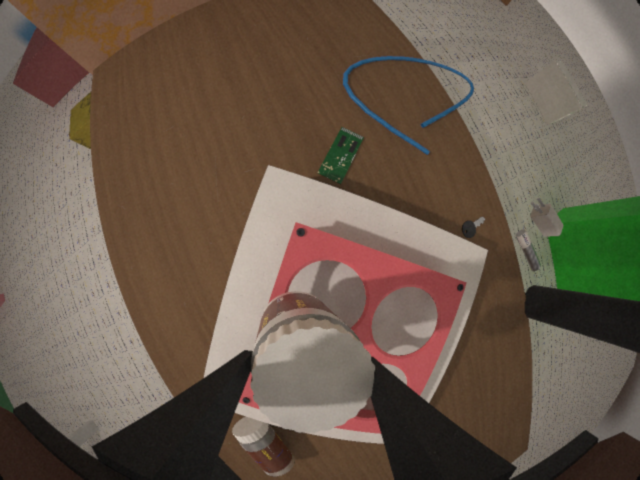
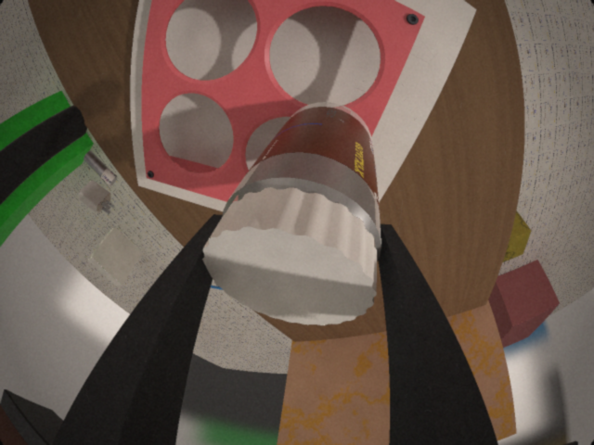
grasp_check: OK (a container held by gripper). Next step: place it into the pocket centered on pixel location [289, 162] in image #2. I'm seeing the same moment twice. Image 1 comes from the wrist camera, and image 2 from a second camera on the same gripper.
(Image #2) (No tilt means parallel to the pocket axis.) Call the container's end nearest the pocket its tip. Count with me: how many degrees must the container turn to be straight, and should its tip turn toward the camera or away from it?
4 degrees, away from the camera.
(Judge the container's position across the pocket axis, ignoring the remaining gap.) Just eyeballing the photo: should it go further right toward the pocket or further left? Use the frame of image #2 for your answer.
It should go further left.
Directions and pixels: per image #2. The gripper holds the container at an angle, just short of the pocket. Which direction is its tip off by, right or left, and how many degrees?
Right, 6 degrees
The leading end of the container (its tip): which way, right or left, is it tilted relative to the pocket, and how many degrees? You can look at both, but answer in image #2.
Right, 6°
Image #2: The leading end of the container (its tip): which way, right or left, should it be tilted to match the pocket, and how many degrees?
Left, 6°
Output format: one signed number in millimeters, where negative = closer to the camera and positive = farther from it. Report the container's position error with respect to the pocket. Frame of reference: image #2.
-18.6
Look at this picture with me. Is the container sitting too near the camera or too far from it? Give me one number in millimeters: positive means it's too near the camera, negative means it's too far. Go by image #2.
+18.6 mm
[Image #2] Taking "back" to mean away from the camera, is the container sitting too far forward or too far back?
too far forward
